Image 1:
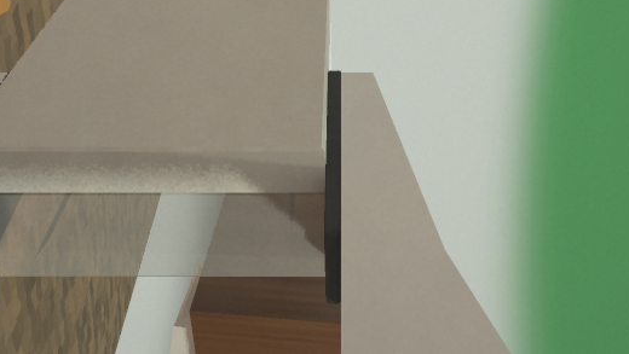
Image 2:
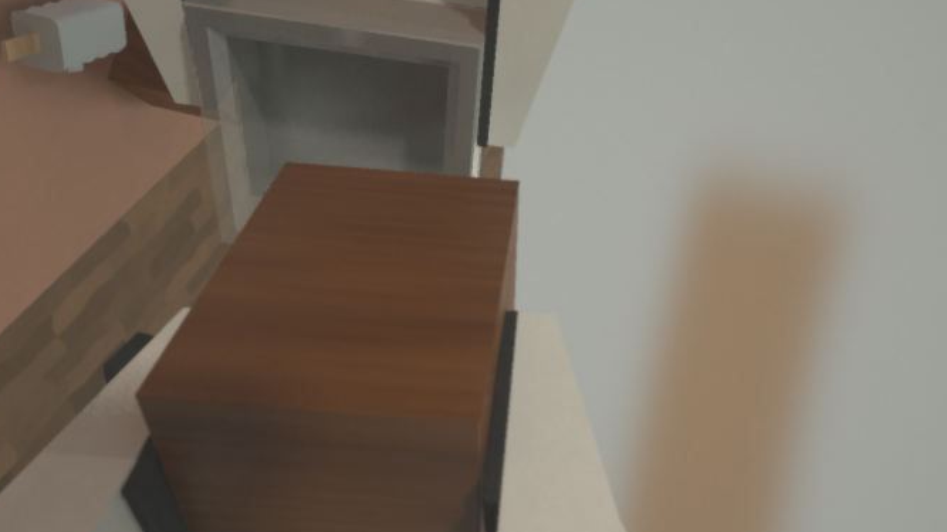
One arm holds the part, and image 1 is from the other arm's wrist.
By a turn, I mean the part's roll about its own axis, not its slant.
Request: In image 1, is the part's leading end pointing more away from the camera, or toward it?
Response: toward

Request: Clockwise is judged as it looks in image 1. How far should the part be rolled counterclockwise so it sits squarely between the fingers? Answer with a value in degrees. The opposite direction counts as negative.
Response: -3

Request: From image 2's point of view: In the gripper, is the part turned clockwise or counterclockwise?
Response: clockwise
